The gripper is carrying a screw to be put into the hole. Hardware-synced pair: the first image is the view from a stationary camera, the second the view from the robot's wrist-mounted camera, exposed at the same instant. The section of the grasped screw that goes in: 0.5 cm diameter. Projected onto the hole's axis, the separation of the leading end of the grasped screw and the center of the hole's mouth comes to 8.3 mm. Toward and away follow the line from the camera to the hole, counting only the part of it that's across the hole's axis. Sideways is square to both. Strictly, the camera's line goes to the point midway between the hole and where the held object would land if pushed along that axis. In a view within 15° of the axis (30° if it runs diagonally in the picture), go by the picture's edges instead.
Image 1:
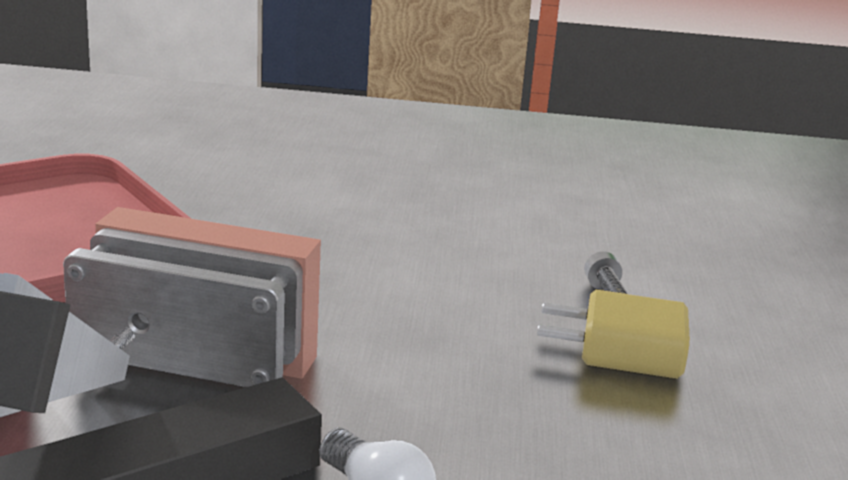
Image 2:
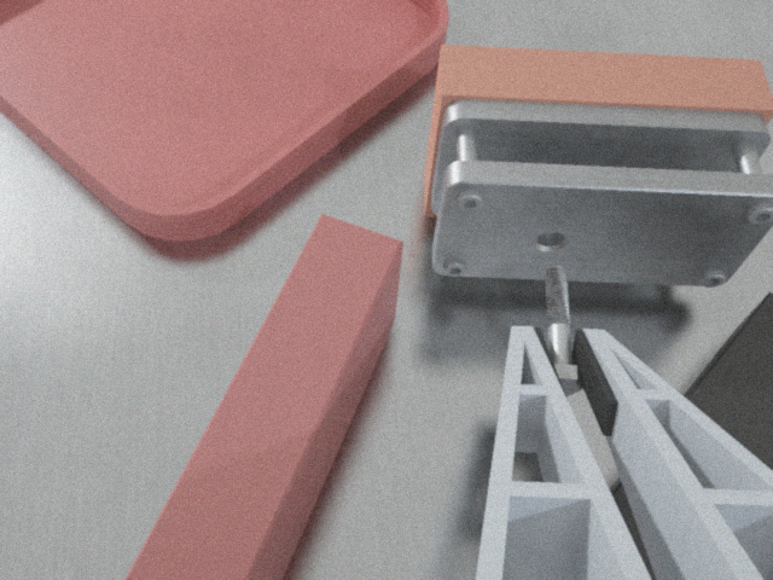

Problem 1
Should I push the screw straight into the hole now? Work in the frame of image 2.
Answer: Not yet. Swing the screw's rear end 2 deg right and 3 deg away from the camera, pivoting on its tip. Shift the screw 1 mm left. Then guide it straight in.

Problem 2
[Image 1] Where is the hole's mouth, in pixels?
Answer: (138, 323)

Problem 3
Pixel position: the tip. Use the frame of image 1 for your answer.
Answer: (128, 334)

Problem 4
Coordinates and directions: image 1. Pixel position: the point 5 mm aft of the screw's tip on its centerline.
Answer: (120, 340)

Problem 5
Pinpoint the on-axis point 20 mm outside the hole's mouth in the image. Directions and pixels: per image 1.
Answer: (110, 350)

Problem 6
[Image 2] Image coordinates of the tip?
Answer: (555, 271)

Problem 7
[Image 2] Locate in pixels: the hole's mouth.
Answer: (550, 242)

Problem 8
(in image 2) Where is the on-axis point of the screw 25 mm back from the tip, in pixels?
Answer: (561, 366)

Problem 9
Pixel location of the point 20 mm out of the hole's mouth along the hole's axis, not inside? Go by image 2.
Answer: (558, 315)

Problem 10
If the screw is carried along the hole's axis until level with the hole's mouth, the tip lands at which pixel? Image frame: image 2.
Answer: (552, 241)

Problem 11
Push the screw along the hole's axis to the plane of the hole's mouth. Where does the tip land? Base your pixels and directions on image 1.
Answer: (140, 322)
